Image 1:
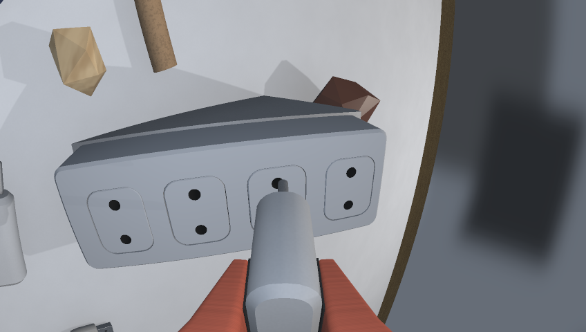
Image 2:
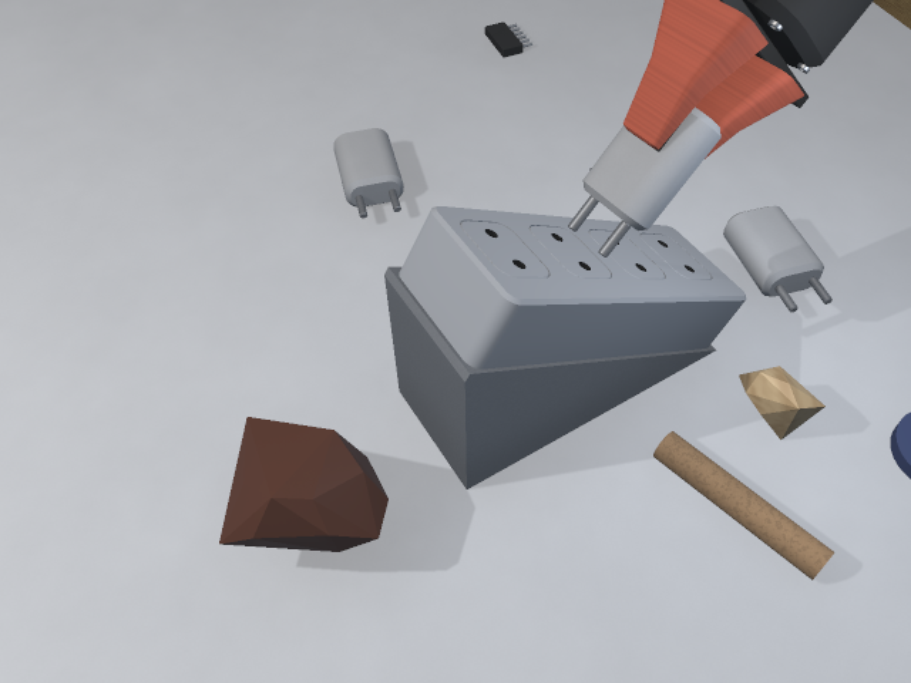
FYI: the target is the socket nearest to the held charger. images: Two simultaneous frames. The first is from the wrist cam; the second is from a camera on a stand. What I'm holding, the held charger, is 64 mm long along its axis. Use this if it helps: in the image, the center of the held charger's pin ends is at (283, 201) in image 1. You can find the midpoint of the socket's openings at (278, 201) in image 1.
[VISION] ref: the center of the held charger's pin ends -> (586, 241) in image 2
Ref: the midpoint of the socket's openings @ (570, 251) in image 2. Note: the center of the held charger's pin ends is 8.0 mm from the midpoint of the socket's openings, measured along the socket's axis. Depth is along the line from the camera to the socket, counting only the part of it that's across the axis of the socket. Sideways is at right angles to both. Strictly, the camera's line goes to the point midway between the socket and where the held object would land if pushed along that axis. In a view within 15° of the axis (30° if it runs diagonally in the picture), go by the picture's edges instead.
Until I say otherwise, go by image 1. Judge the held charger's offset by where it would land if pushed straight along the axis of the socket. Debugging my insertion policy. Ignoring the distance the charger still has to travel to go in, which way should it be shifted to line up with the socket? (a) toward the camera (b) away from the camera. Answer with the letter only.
b

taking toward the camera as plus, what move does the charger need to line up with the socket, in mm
-3.7 mm

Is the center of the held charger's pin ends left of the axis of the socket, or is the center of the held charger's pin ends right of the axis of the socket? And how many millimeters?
1.9 mm right

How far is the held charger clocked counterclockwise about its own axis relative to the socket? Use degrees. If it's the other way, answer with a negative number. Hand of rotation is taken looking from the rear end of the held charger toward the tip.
-1
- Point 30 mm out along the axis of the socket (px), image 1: (298, 237)
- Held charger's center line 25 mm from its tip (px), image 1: (283, 238)
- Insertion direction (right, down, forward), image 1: [-0.31, -0.39, 0.87]
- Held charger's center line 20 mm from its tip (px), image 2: (617, 201)
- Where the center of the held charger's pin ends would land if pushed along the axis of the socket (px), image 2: (576, 257)
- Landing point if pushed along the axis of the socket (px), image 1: (278, 193)
